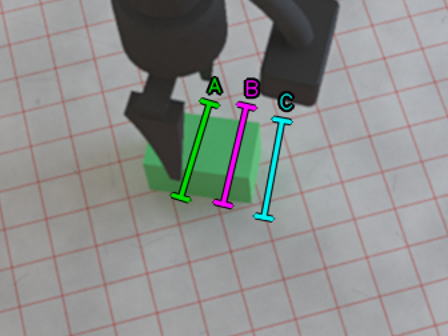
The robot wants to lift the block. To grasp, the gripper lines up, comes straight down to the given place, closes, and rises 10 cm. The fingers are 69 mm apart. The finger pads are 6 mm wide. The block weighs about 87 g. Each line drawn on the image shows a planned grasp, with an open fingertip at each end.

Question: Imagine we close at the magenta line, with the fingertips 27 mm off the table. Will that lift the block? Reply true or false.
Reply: true
